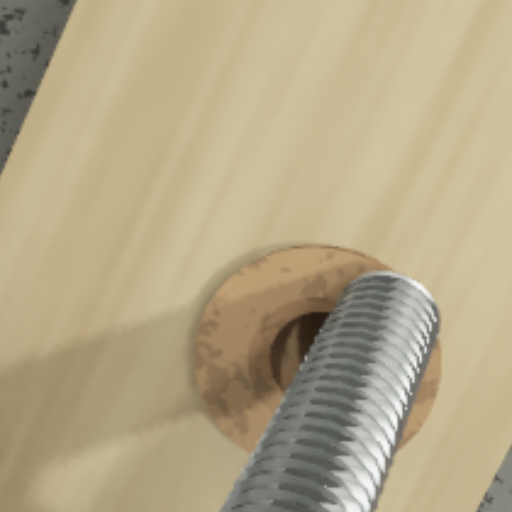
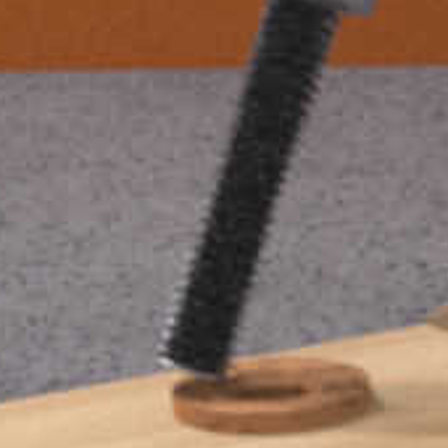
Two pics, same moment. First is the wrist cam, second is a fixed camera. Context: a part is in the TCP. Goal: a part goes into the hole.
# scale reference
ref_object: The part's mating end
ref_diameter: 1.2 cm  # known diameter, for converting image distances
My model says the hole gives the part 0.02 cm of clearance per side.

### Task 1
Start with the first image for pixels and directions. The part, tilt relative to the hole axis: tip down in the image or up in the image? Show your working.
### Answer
Tip at [391, 312]
30 mm back along its center line: [313, 483]
If it were straight, that would be at [360, 367]
The difference has a component of 121.7 px down in the image
At about 10.9 px/mm, that's 121.7 / 10.9 = 11.2 mm
Its back end leans asin(11.2 / 30) = 22° that way, so its tip points up in the image
=> up

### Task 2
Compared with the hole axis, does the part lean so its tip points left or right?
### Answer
right

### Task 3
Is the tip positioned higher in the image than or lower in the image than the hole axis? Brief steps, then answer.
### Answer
Tip at [391, 312], hole at [320, 365]
Gap along the axis ≈ 2.3 mm
Pushed straight in, it lands at [393, 309]
Its miss has a component of 53.5 px up in the image
Scale that way ≈ 8.25 px/mm
Offset = 53.5 / 8.25 = 6.5 mm
=> higher
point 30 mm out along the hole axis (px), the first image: [265, 437]
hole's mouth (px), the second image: [270, 384]
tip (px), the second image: [191, 373]
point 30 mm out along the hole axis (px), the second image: [255, 174]
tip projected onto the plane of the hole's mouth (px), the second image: [192, 389]
